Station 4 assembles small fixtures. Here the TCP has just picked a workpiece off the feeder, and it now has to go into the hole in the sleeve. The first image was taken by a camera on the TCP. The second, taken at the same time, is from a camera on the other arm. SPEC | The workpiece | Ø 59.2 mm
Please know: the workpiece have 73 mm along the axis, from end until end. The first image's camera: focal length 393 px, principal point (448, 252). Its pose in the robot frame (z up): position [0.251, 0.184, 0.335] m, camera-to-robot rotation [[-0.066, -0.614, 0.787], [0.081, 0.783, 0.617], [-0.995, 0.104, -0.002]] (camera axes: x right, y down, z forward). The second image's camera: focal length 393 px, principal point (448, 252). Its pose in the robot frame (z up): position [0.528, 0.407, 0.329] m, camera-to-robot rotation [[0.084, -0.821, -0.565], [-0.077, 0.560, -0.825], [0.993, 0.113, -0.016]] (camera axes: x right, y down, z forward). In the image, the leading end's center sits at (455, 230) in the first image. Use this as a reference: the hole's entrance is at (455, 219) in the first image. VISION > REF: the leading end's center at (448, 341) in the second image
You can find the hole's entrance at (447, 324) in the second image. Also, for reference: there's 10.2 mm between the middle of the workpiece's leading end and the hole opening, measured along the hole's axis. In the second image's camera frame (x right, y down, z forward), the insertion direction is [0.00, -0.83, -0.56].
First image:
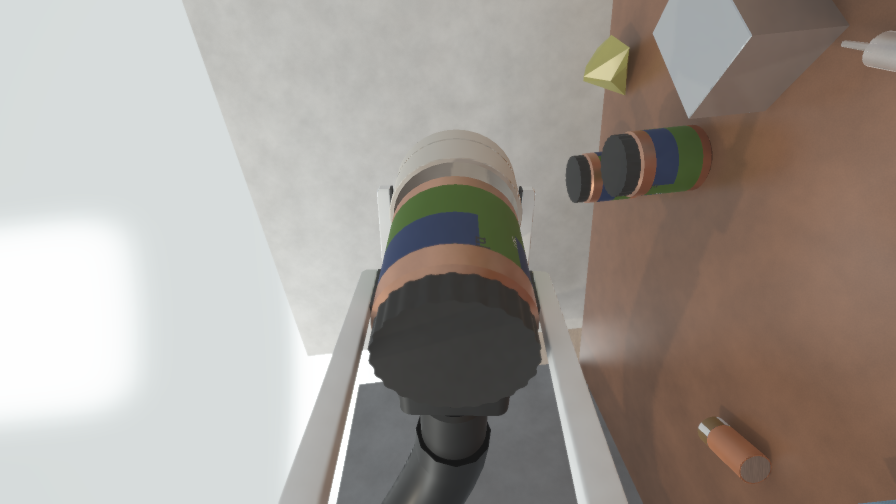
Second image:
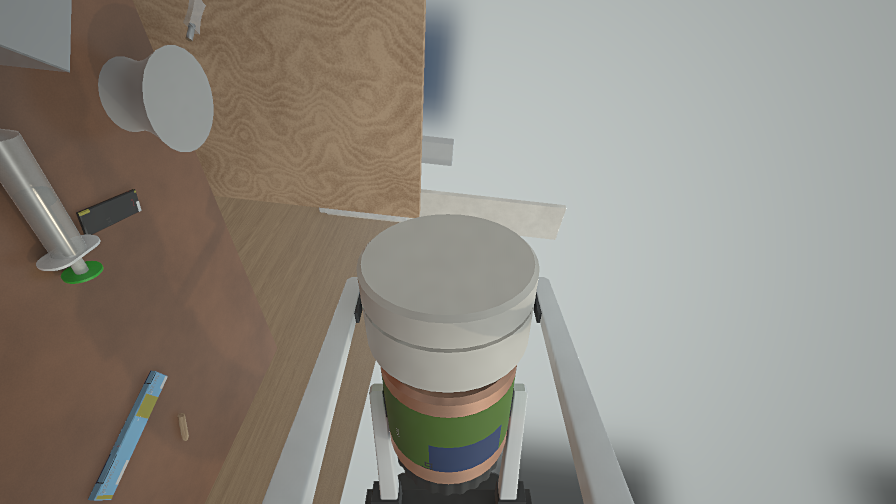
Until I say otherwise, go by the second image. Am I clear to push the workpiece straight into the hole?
Yes. It's lined up and straight, so guide it straight in.
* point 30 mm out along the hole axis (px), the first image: (455, 257)
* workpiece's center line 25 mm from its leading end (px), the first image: (454, 265)
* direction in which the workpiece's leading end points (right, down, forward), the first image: [0.02, -0.62, 0.78]
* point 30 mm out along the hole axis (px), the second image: (447, 372)
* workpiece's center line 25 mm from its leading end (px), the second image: (448, 379)
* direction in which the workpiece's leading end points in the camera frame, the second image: [0.00, -0.83, -0.56]
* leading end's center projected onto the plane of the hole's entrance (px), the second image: (448, 324)
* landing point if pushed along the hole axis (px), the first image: (455, 218)
